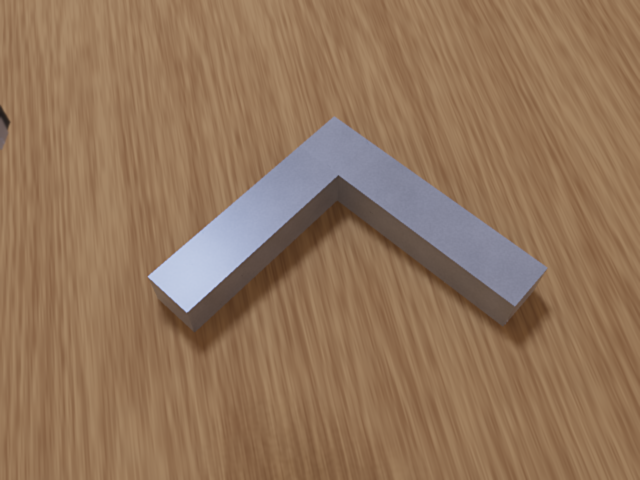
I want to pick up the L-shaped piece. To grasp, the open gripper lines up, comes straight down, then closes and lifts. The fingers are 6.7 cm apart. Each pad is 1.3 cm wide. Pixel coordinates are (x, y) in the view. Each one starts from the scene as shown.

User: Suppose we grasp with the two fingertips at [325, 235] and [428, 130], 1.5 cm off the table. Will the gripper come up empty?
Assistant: No.

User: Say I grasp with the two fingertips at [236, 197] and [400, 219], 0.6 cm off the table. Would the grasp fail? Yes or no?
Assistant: Yes

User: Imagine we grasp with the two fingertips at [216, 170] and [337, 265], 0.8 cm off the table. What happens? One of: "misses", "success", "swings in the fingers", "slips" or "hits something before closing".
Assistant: success

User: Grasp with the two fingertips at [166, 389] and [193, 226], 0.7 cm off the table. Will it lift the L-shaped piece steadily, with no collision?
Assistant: No

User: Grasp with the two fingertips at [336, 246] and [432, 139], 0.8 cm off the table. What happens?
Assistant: It's held firmly, and lifts cleanly.

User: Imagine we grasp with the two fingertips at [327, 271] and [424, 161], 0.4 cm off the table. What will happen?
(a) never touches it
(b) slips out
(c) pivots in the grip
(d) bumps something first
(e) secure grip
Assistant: e

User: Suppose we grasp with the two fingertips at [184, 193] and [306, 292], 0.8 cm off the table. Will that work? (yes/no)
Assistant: yes

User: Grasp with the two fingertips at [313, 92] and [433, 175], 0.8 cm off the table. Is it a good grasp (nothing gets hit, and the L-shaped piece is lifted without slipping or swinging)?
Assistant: No.

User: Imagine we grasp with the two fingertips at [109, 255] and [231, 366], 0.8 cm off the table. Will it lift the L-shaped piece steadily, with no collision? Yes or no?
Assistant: Yes
